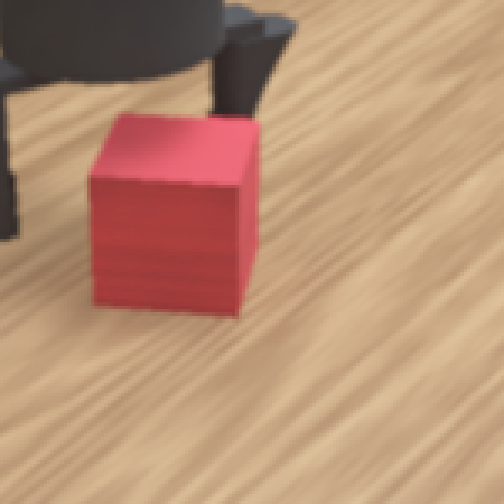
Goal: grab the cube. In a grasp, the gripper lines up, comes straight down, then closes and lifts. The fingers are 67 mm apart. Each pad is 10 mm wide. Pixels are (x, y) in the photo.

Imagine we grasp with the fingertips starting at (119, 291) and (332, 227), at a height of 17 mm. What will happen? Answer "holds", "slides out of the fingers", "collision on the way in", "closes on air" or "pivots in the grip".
slides out of the fingers
